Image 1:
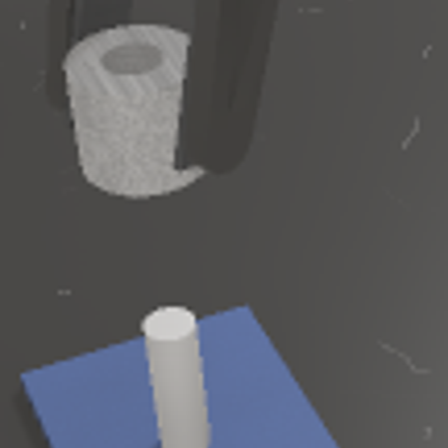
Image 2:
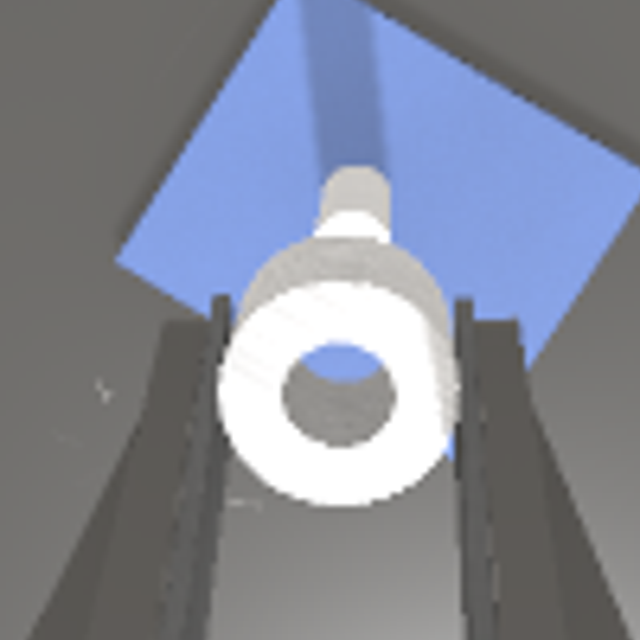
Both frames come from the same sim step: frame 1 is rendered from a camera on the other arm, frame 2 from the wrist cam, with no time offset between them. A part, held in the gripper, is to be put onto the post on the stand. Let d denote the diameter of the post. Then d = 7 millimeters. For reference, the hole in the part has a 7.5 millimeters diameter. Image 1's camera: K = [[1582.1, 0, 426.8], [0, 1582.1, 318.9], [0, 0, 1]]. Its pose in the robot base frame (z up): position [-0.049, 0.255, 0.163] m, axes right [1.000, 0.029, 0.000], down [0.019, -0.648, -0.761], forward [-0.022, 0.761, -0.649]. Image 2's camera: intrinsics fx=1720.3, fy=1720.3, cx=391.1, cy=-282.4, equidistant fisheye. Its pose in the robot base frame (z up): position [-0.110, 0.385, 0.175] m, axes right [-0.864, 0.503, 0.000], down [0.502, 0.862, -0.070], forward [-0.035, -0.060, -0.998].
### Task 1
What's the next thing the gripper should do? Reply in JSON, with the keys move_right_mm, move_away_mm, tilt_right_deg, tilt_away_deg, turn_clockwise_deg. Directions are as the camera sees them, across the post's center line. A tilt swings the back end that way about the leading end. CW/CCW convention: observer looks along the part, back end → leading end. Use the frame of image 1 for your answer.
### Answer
{"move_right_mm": 0.0, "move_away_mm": 0.0, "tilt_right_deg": 0, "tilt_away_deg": 0, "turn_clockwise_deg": 0}
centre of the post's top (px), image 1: (169, 323)
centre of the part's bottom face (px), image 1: (147, 160)
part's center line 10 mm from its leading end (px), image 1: (137, 90)
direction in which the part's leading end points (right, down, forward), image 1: [0.00, 0.76, 0.64]
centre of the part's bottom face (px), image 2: (343, 334)
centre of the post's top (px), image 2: (352, 250)
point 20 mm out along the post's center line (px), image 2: (346, 310)
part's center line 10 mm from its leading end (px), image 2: (340, 375)
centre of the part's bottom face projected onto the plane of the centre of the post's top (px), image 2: (352, 250)
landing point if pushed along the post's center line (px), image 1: (169, 323)
